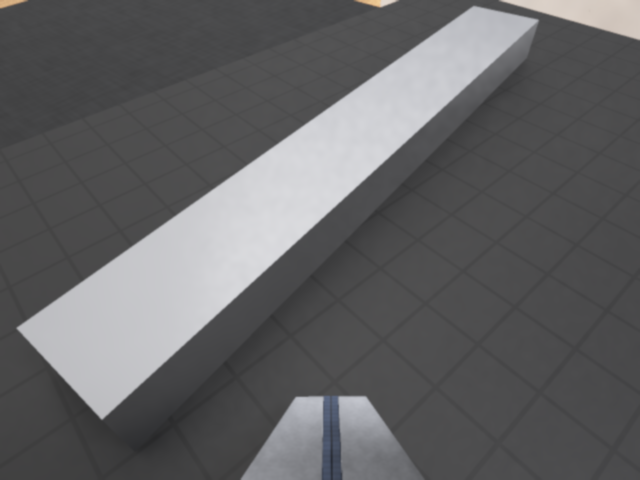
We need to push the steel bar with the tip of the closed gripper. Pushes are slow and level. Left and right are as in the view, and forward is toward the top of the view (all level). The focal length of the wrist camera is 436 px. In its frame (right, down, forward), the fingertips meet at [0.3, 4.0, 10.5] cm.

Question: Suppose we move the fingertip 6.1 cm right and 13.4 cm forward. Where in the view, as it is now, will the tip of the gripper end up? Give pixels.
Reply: [460, 109]

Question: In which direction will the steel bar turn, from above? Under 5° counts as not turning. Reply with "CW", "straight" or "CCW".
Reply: straight

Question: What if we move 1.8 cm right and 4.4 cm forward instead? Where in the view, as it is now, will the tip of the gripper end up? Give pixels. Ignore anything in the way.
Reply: [385, 264]

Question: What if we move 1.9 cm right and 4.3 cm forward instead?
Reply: [388, 266]
